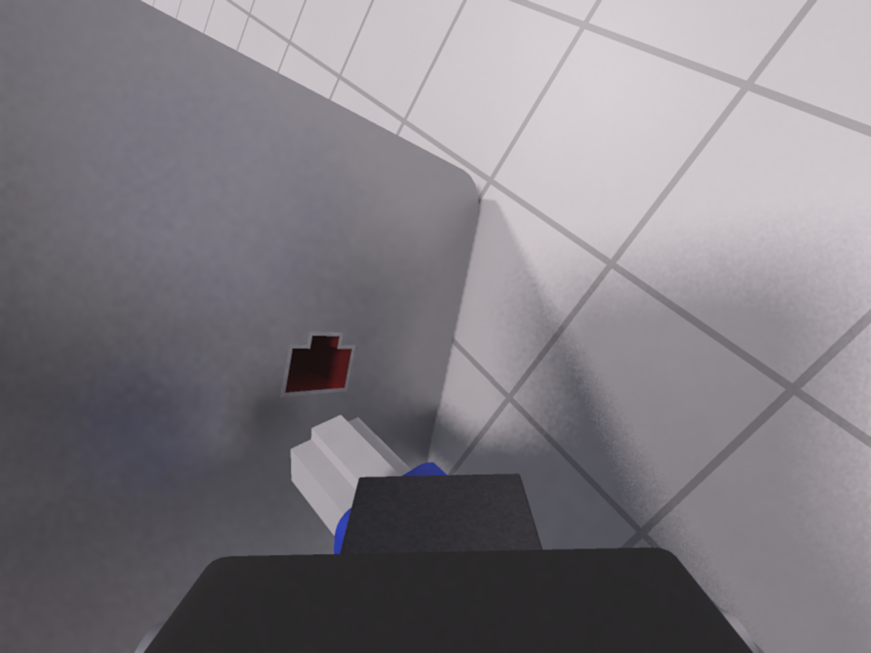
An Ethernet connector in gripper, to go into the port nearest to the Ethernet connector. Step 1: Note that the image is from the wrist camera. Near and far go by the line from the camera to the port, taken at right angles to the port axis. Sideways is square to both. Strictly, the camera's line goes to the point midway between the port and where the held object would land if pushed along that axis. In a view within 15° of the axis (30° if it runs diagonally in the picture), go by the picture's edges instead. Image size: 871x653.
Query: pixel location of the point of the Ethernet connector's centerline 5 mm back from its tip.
(343, 467)

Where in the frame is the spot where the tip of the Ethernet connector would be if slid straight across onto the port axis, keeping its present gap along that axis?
(351, 384)

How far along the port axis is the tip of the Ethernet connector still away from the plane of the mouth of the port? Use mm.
8 mm

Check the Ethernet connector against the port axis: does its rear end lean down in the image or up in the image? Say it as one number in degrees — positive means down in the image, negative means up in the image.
13

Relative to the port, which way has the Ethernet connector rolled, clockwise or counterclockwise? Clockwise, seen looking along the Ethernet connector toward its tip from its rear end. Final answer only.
counterclockwise

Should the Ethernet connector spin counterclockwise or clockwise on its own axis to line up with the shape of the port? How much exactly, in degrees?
20° clockwise

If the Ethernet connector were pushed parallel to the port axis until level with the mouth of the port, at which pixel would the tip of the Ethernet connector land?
(294, 427)

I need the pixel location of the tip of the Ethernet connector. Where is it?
(324, 446)

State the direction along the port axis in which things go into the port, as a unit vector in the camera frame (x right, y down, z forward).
[-0.76, -0.22, 0.62]

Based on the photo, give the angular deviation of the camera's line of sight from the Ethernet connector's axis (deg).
54

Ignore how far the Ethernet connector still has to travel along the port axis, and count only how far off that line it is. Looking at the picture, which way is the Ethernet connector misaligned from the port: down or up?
Down

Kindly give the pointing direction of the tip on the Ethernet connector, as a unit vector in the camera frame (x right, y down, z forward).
[-0.68, -0.46, 0.57]

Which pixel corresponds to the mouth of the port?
(320, 369)

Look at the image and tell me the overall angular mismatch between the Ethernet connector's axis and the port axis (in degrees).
15

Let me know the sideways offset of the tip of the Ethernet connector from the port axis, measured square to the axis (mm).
10
